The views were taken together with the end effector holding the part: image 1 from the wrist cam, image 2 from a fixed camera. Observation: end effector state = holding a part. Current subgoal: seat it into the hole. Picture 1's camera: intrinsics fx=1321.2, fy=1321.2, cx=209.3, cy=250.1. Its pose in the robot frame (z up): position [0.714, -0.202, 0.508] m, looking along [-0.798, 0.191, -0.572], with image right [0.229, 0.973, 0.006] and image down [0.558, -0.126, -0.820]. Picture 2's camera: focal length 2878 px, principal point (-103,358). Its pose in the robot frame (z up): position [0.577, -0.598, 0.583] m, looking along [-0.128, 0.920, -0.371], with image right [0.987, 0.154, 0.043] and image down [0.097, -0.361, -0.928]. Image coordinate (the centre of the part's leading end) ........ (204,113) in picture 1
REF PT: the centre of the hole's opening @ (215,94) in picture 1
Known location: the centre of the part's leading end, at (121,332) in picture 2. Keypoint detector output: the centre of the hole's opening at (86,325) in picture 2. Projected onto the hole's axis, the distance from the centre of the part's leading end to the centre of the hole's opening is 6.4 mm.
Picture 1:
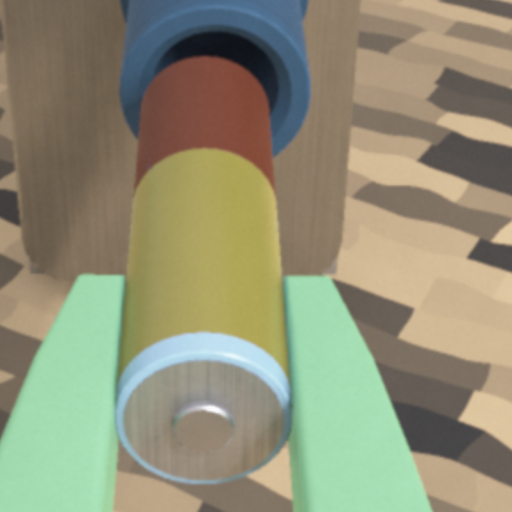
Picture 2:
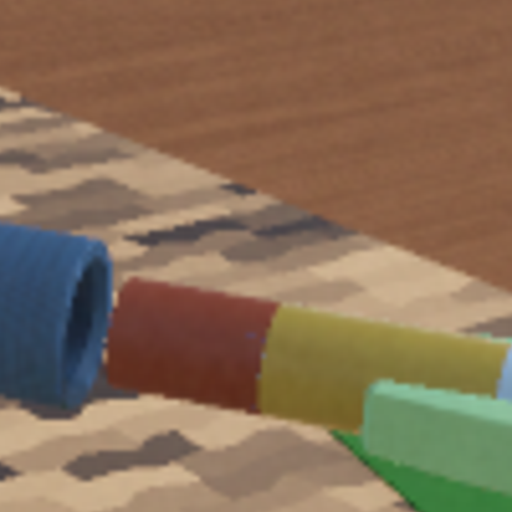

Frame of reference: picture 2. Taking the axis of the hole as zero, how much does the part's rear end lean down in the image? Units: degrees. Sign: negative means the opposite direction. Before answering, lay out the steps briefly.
Tip at (121,332)
30 mm back along its center line: (303,365)
If it were straight, that would be at (303,365)
The difference has a component of 0.0 px down in the image
At about 6.35 px/mm, that's 0.0 / 6.35 = 0.0 mm
Its rear end leans asin(0.0 / 30) = 0° that way
Answer: 0

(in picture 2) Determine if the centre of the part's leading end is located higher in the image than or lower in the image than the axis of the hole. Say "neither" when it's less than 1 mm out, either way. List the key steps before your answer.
Tip at (121,332), hole at (86,325)
Gap along the axis ≈ 6.4 mm
Pushed straight in, it lands at (83,325)
Its miss has a component of 0.7 px down in the image
Scale that way ≈ 6.18 px/mm
Offset = 0.7 / 6.18 = 0.1 mm
Answer: neither
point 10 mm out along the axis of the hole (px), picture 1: (215,128)
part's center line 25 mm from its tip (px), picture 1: (204,209)
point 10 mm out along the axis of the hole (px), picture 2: (145,335)
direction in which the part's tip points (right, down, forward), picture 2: [-0.93, -0.18, 0.33]
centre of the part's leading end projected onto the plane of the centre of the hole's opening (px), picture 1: (205,92)

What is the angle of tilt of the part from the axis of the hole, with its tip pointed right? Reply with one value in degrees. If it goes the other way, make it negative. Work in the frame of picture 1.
0
